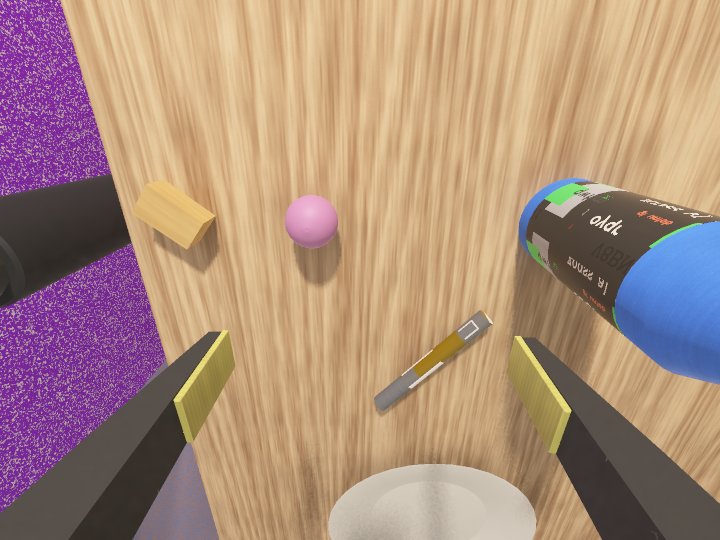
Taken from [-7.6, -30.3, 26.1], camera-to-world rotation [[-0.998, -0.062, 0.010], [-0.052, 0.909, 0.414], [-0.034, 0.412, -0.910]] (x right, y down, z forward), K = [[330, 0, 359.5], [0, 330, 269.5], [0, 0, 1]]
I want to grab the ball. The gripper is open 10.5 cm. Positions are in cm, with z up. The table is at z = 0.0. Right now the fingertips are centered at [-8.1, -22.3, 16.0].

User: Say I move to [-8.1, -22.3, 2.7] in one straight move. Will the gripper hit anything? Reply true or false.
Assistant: true
